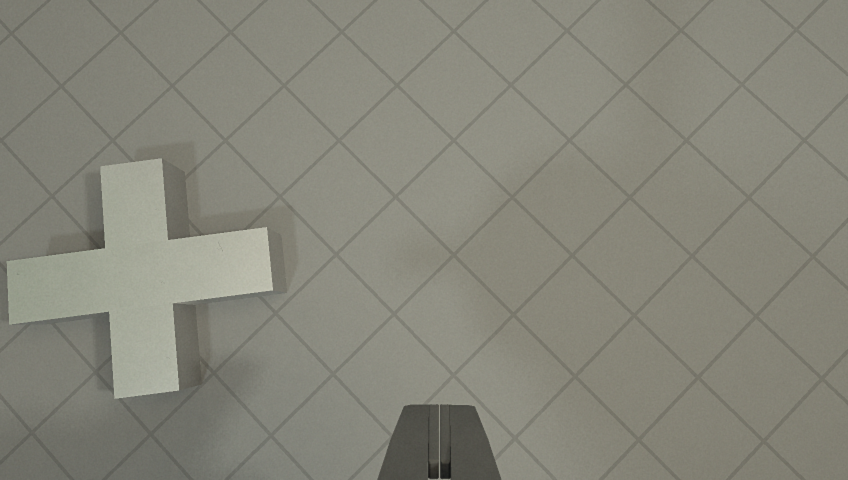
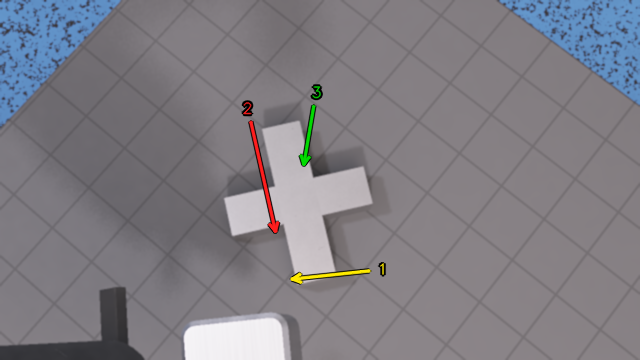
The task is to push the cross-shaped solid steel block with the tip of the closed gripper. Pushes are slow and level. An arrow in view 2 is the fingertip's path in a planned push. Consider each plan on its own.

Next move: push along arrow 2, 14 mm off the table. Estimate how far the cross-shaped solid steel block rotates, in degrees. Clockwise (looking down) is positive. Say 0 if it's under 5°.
-31

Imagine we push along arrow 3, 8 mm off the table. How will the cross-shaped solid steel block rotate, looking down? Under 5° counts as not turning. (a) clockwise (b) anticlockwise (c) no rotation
b
